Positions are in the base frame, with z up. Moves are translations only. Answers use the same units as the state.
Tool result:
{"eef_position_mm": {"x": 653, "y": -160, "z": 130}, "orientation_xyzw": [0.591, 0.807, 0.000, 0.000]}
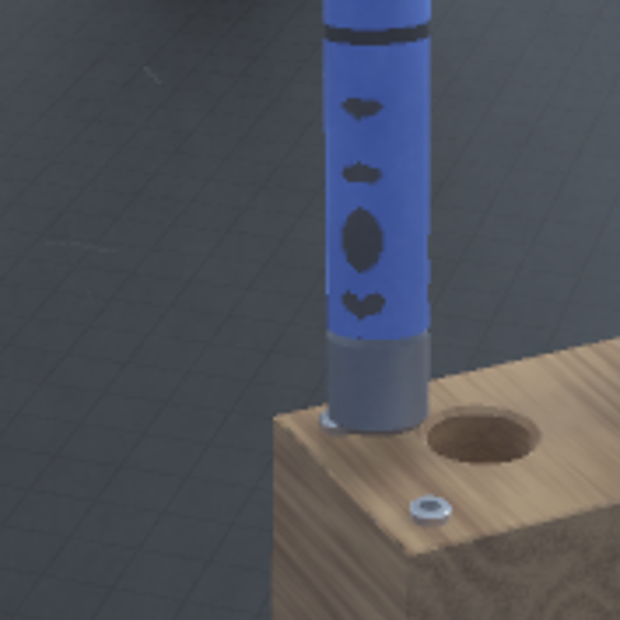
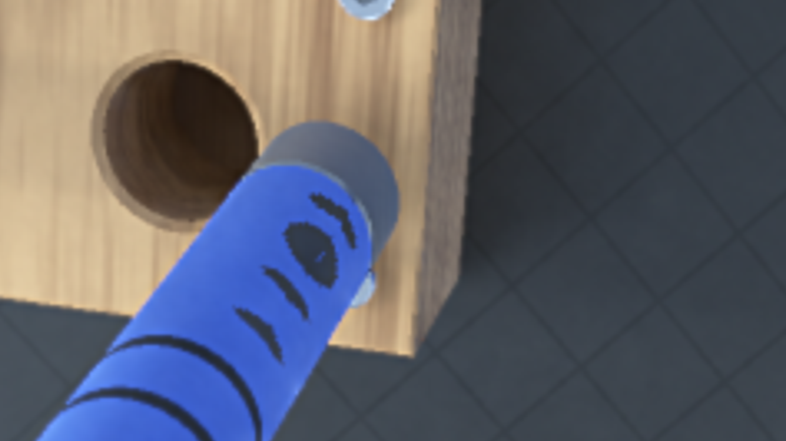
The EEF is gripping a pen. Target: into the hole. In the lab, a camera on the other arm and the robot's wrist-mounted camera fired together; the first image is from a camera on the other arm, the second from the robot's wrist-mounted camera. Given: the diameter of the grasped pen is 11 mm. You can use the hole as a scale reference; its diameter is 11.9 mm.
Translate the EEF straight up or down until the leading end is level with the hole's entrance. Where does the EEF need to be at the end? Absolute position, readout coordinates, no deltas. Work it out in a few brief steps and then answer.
Now at {"x": 653, "y": -160, "z": 130}
Move by {"x": 0, "y": 0, "z": -4}
x: 653 + 0 = 653
y: -160 + 0 = -160
z: 130 - 4 = 126
So: {"x": 653, "y": -160, "z": 126}
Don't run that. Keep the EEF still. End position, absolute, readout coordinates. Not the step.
{"x": 653, "y": -160, "z": 130}
